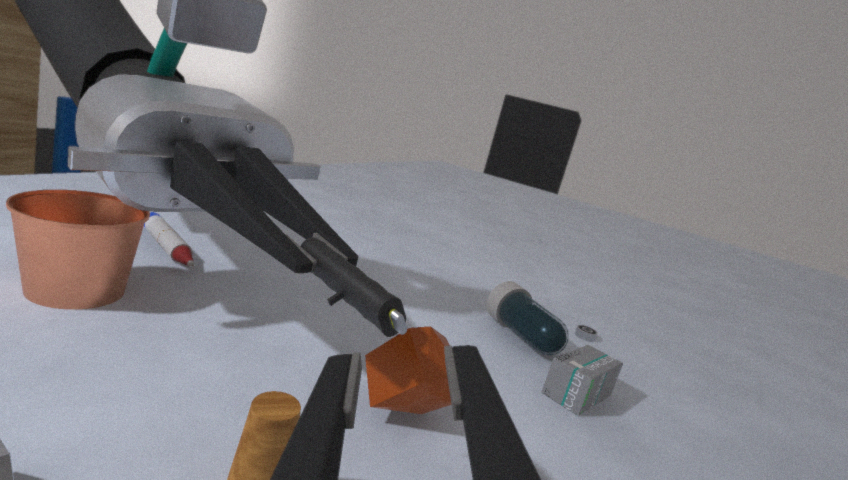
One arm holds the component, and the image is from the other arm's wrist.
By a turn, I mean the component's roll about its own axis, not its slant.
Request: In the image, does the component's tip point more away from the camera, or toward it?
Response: Toward
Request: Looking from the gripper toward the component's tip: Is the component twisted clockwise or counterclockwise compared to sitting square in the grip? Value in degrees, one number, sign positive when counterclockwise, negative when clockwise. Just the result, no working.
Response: -31
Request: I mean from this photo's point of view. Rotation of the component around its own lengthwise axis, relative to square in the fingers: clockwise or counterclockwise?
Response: Counterclockwise
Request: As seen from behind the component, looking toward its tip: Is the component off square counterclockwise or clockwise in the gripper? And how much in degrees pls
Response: 31° clockwise
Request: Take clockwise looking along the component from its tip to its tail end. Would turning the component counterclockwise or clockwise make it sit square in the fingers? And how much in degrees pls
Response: 31° clockwise
